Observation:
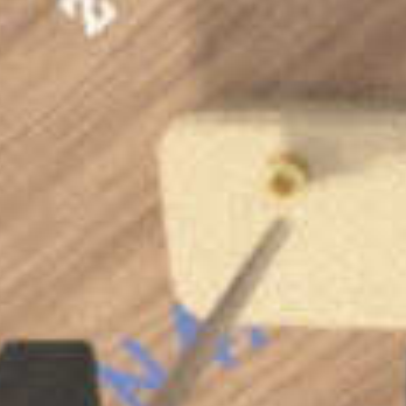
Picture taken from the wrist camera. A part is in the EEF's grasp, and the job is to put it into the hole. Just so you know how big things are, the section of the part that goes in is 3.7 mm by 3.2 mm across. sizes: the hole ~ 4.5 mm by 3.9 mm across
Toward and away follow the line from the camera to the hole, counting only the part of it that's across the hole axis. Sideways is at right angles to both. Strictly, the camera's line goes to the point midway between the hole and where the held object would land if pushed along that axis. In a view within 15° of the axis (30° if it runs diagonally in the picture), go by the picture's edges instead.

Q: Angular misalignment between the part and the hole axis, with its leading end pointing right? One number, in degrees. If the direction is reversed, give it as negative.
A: +3
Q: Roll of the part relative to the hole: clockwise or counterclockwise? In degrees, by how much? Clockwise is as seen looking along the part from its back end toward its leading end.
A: Hard to tell from this view: probably between 35° clockwise and 5° counterclockwise. A closer look or another angle would help.
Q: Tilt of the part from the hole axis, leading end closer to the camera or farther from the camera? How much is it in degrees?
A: farther, 6°
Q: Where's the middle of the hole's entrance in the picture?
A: (282, 184)
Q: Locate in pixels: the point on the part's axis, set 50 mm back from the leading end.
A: (187, 372)
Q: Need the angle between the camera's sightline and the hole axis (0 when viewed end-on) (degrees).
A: 26°
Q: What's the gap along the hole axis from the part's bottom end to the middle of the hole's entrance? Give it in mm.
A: 14.2 mm
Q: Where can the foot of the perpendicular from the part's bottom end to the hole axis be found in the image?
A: (263, 222)
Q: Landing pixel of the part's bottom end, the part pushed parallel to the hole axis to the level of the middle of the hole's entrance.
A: (299, 189)
